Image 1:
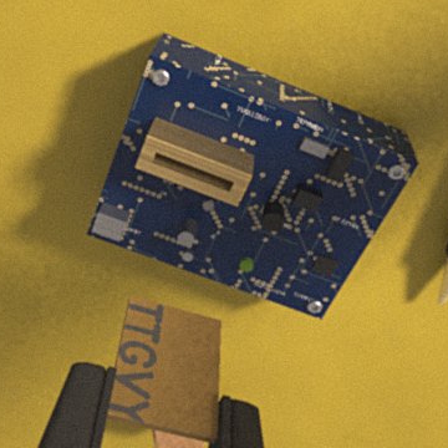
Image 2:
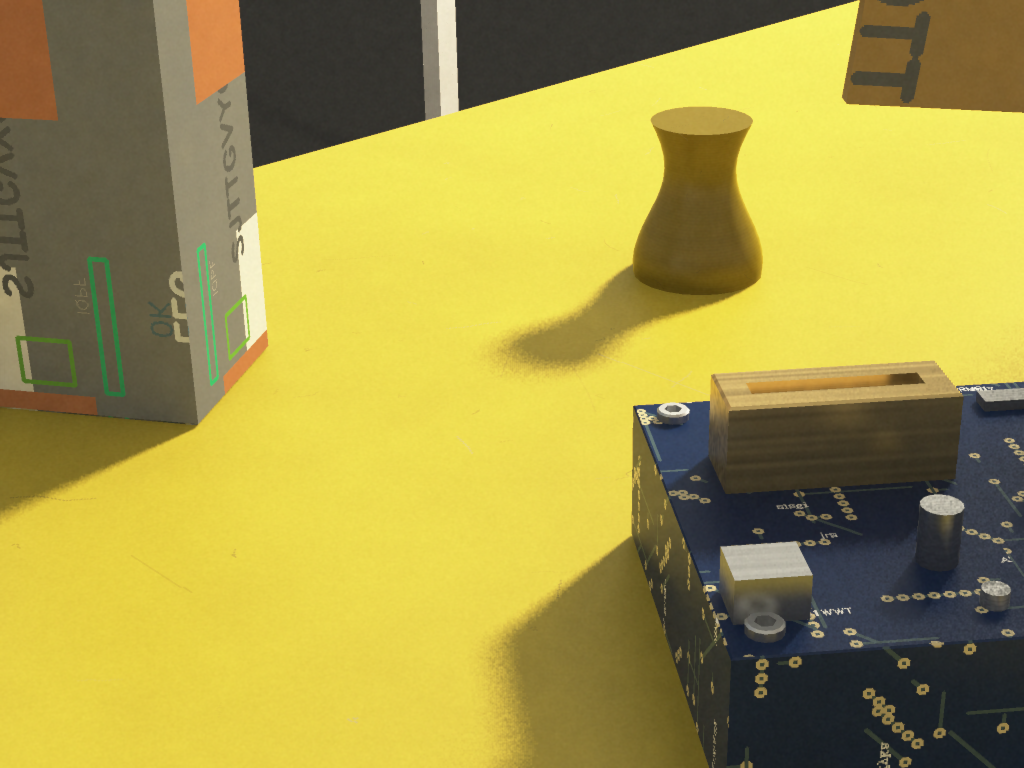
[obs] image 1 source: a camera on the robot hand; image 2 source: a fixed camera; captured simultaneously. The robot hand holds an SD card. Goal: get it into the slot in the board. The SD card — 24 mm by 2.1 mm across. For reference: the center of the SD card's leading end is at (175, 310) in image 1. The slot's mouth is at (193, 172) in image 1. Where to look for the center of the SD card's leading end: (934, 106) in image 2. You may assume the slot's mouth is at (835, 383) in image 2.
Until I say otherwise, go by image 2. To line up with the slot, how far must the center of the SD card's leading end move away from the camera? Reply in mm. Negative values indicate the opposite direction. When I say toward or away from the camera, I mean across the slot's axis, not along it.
10.6
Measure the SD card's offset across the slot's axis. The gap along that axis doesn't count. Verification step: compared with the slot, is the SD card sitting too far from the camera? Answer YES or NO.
NO
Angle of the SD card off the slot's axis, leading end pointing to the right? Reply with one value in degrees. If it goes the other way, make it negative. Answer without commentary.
-7
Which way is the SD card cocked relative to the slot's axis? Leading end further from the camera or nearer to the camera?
Further
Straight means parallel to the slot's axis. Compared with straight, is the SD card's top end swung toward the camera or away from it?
The top end is swung toward the camera.
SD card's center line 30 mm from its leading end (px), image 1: (162, 420)
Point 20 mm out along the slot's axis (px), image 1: (183, 207)
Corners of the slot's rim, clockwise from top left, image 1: (156, 152), (234, 182), (229, 192), (152, 162)
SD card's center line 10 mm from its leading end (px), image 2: (950, 30)
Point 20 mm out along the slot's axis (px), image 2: (843, 254)
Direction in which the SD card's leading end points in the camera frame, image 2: [-0.08, 0.88, 0.48]
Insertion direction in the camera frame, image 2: [0.02, 0.91, 0.42]
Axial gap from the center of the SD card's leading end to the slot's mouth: 44.8 mm
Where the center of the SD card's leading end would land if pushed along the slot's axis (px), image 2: (906, 420)
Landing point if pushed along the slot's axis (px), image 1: (197, 213)
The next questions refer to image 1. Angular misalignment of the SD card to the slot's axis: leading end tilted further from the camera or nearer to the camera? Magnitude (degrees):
Nearer, 5 deg
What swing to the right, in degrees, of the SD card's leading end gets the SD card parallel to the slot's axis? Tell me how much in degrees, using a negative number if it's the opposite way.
5
